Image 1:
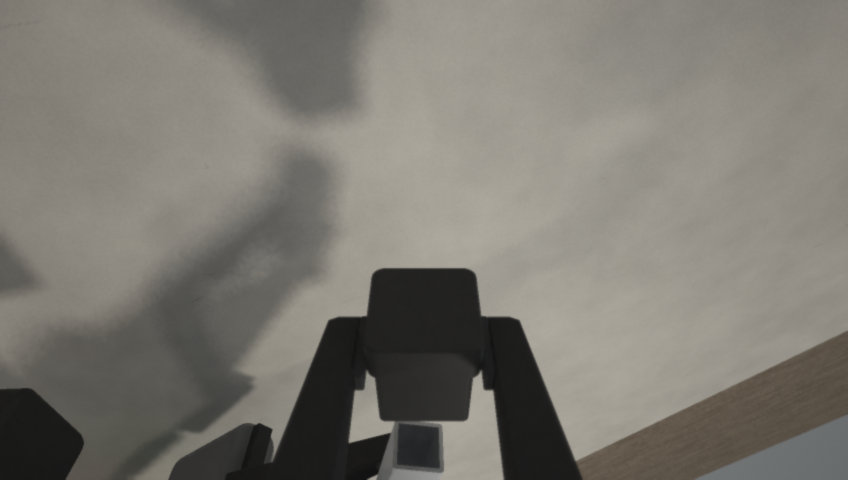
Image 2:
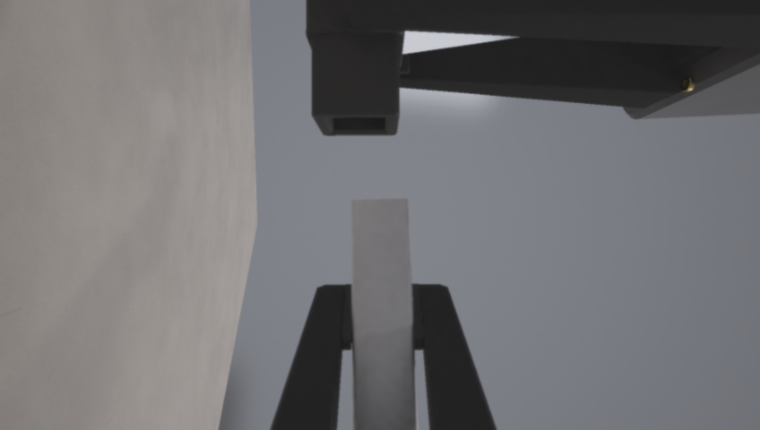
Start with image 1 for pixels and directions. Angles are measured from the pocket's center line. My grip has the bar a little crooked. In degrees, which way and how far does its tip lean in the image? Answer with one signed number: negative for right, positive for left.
-12°
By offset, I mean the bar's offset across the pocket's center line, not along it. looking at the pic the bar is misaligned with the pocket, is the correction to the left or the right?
to the right
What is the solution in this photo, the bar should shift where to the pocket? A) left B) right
B
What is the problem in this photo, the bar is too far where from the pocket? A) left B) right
A
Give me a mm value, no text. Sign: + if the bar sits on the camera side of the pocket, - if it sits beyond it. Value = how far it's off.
6.1
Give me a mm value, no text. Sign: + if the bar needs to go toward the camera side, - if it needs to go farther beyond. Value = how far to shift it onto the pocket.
-6.1
